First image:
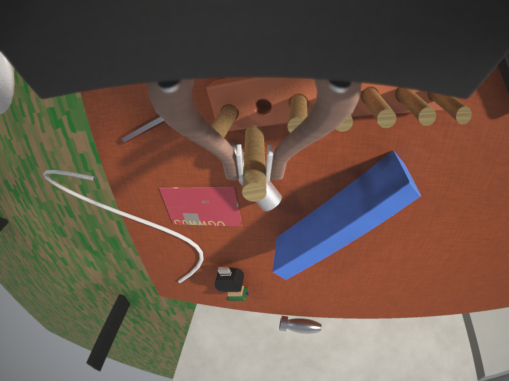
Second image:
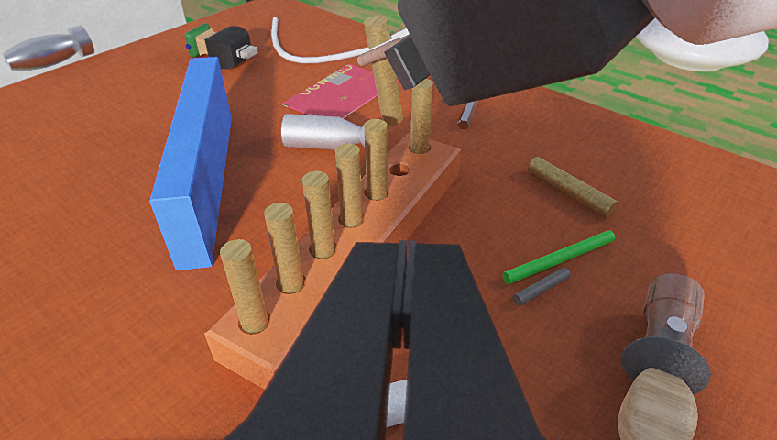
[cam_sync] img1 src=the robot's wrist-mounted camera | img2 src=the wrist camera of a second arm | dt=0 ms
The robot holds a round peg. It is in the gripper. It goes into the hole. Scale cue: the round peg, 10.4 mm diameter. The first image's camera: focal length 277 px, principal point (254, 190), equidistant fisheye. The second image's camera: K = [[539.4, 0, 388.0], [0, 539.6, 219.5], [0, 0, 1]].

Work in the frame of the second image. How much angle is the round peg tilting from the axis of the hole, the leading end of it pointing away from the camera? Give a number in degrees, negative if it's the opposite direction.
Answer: 4
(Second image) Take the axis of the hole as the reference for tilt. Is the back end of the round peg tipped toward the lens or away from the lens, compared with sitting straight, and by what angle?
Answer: Toward the lens, 4°
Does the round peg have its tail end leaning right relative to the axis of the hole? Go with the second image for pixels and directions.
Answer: No
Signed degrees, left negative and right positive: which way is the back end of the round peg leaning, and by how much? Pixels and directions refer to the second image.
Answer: -8°
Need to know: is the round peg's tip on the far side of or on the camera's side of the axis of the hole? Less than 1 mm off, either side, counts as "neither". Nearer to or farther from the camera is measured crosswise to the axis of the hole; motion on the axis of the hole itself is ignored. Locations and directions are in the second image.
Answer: Far side
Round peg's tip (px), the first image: (254, 133)
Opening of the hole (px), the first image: (263, 107)
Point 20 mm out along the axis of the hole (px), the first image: (258, 118)
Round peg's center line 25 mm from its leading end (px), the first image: (254, 157)
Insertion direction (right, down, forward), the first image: [0.15, -0.59, 0.79]
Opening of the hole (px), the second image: (399, 168)
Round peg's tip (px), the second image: (392, 119)
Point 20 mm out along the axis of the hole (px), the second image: (399, 136)
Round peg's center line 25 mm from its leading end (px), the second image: (385, 75)
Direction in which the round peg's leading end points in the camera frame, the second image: [0.15, 0.69, 0.71]
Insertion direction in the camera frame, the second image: [0.00, 0.75, 0.67]
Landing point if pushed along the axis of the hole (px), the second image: (392, 162)
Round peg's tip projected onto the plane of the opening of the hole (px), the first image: (260, 116)
